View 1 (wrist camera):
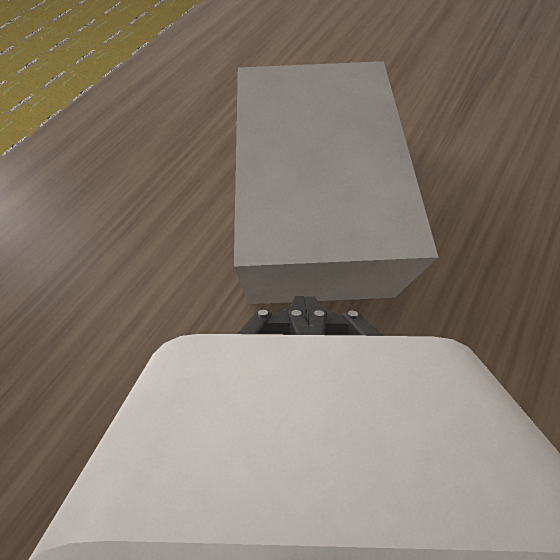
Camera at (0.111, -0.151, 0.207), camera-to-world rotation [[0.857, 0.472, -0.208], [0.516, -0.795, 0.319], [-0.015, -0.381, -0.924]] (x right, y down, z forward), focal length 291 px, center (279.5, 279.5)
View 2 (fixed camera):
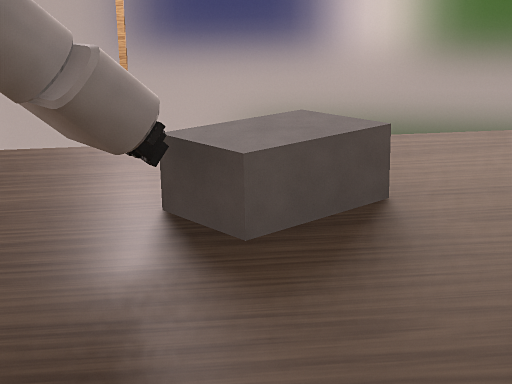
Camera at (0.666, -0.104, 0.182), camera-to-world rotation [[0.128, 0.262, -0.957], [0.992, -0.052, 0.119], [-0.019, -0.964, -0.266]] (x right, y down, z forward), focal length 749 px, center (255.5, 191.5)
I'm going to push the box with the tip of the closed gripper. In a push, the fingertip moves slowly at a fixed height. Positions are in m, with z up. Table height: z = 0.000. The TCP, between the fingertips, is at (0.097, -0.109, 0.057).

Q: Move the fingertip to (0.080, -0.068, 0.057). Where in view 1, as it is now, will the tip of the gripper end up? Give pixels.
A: (311, 240)

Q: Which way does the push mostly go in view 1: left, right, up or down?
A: up

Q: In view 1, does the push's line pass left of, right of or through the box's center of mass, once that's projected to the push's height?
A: Through it

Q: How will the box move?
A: It slides along with almost no turn.

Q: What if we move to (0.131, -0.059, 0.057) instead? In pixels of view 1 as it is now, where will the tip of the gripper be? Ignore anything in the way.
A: (400, 267)

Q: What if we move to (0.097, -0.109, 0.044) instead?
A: (301, 317)
